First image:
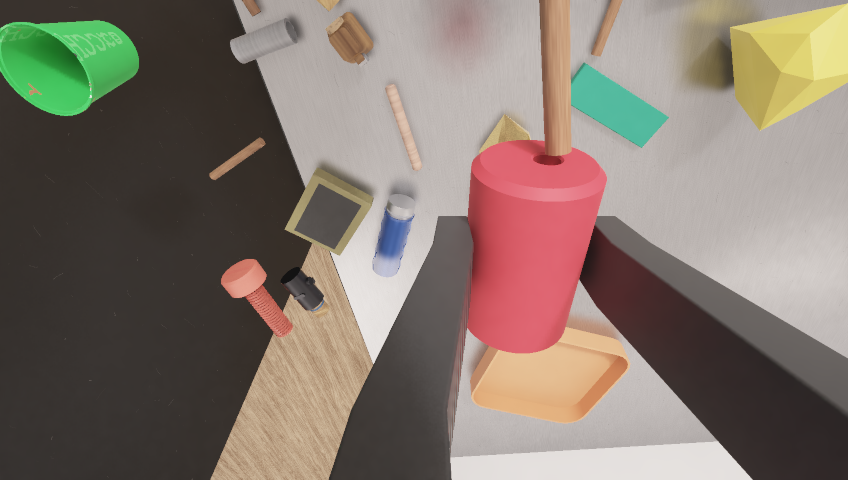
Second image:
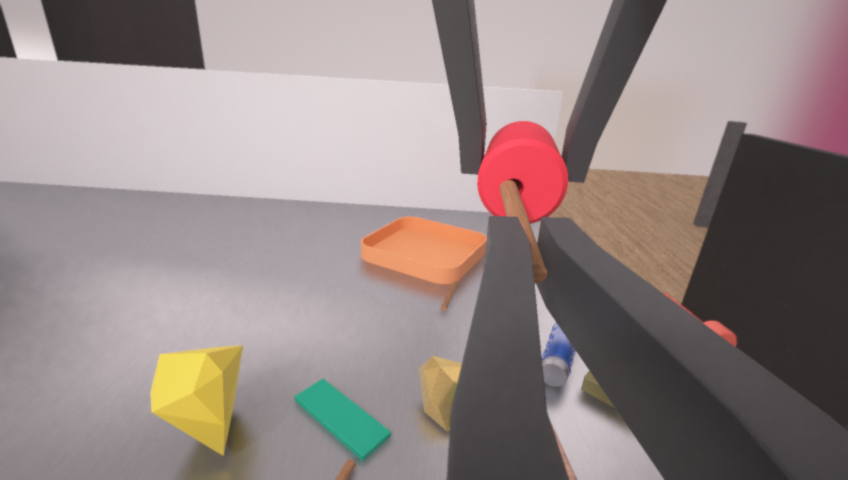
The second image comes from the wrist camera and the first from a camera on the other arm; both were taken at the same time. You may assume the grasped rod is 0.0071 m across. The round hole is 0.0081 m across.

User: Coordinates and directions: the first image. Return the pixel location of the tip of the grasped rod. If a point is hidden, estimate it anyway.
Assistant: (558, 151)

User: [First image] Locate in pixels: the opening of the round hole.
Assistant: (547, 158)

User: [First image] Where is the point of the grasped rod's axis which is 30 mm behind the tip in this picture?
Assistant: (555, 34)

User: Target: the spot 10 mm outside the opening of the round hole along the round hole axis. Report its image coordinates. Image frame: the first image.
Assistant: (553, 124)

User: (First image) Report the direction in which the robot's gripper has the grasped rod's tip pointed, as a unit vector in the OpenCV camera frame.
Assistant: [0.17, 0.88, 0.44]

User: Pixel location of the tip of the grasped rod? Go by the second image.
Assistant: (508, 188)

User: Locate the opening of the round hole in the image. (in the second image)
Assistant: (513, 188)

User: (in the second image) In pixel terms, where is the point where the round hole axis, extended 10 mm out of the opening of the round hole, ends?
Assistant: (513, 195)

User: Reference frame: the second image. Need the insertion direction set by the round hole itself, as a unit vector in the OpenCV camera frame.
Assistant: [0.21, -0.39, 0.90]

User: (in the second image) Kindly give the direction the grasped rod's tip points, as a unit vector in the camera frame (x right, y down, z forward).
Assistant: [0.04, -0.53, 0.85]

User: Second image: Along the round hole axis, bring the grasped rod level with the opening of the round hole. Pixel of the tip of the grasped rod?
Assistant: (508, 186)

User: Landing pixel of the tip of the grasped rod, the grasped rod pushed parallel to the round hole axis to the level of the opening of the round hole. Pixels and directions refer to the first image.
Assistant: (556, 159)

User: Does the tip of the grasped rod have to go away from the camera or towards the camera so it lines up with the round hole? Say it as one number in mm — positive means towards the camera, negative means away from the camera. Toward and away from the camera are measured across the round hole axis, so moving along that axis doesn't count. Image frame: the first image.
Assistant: 0.0

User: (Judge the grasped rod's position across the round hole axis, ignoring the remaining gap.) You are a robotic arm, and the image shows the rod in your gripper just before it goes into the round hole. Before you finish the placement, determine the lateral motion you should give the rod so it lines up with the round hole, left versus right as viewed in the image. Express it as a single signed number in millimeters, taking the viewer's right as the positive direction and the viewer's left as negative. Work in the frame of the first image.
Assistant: -2.5 mm

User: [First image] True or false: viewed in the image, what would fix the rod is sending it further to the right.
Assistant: False

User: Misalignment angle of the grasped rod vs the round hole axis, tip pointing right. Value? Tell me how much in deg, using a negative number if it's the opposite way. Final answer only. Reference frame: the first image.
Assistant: 12

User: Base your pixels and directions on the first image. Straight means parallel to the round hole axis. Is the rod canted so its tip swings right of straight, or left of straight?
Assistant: Right

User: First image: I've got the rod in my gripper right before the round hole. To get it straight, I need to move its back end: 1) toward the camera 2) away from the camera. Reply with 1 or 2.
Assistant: 1

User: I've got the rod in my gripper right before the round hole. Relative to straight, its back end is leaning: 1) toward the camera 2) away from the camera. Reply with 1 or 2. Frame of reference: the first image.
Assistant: 2

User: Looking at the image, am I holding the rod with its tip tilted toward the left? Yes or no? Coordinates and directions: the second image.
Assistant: Yes

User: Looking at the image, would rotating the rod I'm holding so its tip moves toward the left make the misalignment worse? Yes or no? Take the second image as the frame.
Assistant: Yes
